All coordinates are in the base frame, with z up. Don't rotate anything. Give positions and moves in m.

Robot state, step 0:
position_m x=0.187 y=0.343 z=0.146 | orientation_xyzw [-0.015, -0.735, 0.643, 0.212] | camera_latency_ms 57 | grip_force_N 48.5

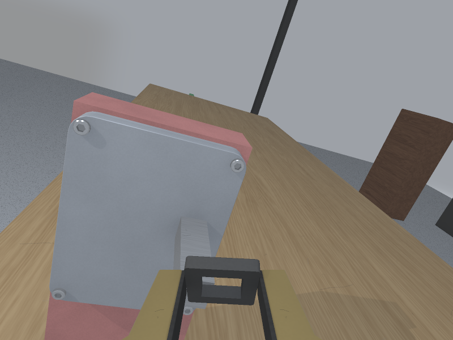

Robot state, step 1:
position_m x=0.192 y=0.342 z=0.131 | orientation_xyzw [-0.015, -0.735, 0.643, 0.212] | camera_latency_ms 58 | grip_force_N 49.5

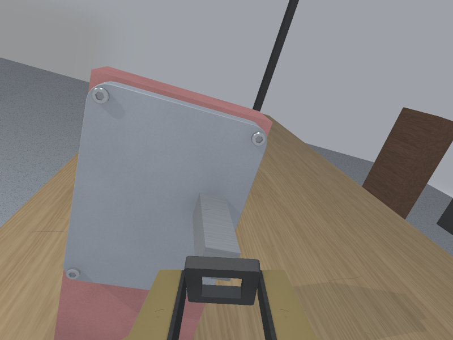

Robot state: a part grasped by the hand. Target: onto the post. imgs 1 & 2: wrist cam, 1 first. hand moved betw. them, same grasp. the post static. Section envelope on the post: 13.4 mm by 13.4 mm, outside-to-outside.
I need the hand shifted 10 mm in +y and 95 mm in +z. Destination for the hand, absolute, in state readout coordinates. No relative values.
x=0.192 y=0.352 z=0.226
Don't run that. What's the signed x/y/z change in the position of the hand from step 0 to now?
x=0.005 y=-0.001 z=-0.015
